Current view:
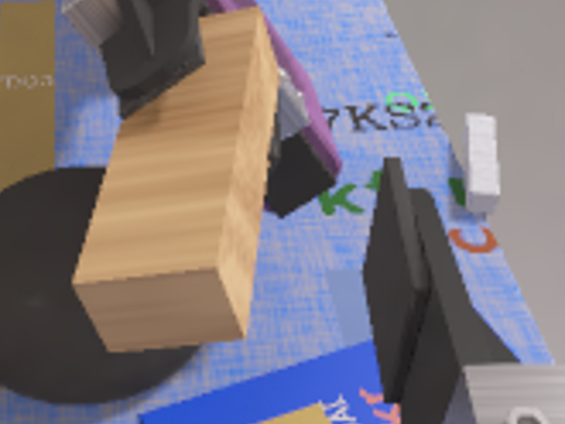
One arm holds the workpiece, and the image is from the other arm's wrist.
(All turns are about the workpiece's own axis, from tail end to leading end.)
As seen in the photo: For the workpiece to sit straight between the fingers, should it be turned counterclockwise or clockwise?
Counterclockwise
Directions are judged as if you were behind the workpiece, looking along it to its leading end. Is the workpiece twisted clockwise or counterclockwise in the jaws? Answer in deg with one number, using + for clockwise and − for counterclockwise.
-19
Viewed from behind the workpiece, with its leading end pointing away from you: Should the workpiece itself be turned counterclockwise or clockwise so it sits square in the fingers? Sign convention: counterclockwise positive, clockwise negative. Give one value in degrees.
-19
